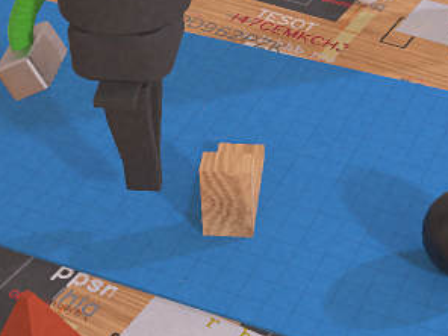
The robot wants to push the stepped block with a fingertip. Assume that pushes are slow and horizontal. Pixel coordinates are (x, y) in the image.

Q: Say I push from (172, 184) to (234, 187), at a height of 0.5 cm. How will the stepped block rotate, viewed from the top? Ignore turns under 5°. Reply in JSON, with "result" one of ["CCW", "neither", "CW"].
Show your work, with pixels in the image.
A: In the image, it goes mostly right.
The center of mass is at (231, 188). Projected to the push's height, it's at (232, 203).
The push's line passes above the center of mass.
Pushing right, above the center of mass, turns it clockwise.
Answer: {"result": "CW"}
